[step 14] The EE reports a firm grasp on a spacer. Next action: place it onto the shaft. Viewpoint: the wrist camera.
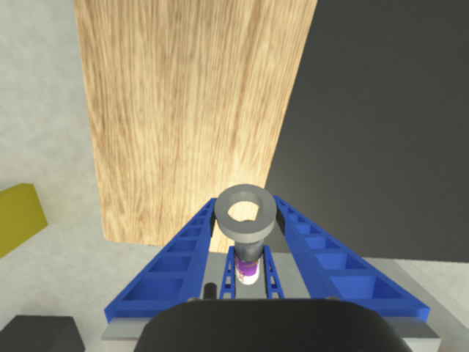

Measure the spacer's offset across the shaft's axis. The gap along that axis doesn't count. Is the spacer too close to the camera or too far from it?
Too far
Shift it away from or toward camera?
Toward
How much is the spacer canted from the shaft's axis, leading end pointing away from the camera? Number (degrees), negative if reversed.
-3
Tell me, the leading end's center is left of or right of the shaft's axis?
Left
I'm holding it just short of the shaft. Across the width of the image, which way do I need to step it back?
To the right.
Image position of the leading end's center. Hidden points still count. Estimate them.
[245, 215]
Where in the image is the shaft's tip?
[248, 232]
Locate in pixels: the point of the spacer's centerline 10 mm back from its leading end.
[244, 207]
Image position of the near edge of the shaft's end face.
[248, 245]
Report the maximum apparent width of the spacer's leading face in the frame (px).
58 px
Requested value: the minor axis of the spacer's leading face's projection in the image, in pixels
49 px
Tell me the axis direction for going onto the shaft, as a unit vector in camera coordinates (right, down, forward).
[0.06, 0.72, 0.69]
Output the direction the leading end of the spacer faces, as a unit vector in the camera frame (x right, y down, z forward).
[0.08, 0.76, 0.65]
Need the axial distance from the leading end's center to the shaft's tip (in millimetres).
16.9 mm
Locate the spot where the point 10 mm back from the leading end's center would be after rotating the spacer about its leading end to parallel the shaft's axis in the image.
[245, 207]
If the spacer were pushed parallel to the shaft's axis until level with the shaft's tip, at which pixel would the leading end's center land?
[245, 226]
